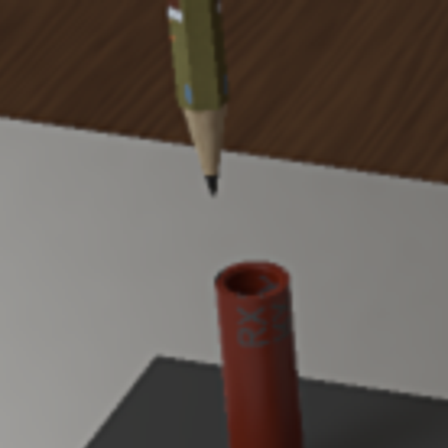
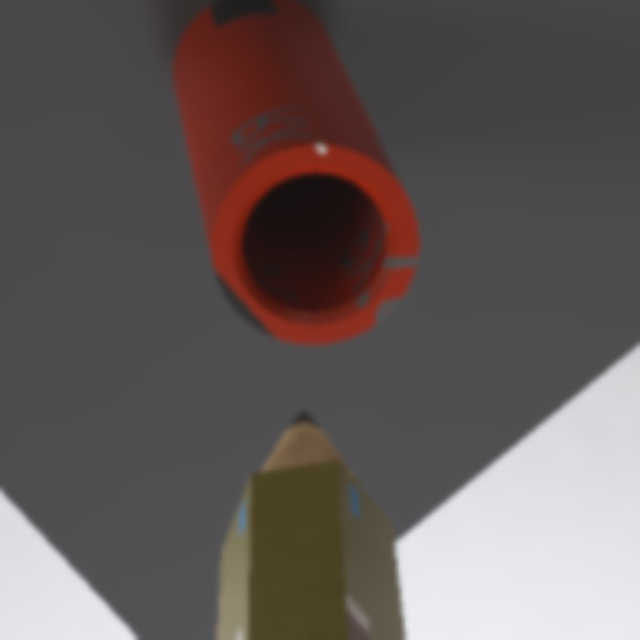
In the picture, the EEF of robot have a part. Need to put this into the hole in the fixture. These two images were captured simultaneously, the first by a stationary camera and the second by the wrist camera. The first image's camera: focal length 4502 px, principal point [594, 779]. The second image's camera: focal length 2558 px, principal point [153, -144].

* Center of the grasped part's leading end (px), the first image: [213, 195]
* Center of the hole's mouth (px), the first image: [252, 279]
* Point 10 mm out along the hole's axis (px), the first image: [247, 223]
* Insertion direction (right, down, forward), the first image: [0.03, 0.80, 0.60]
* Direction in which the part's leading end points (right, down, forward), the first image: [0.05, 0.86, 0.51]
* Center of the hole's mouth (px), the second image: [315, 245]
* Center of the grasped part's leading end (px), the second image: [303, 419]
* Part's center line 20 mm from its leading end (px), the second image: [308, 583]
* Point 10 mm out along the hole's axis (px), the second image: [336, 306]
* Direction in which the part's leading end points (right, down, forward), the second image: [0.05, -0.13, 0.99]
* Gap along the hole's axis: 15 mm
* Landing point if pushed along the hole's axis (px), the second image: [275, 316]
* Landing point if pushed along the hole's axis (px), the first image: [221, 281]
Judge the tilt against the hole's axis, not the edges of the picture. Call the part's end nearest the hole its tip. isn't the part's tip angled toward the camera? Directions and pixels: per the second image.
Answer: no
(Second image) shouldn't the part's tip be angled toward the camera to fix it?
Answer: yes
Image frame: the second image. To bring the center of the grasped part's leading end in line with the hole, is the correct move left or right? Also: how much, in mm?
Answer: Right, 3 mm
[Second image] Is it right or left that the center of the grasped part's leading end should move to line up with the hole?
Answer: Right
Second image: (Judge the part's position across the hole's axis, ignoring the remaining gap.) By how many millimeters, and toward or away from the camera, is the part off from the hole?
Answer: 3 mm away from the camera.
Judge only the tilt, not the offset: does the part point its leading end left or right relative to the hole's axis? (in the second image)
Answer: Right
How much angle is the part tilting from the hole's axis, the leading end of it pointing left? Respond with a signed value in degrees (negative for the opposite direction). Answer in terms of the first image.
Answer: -1
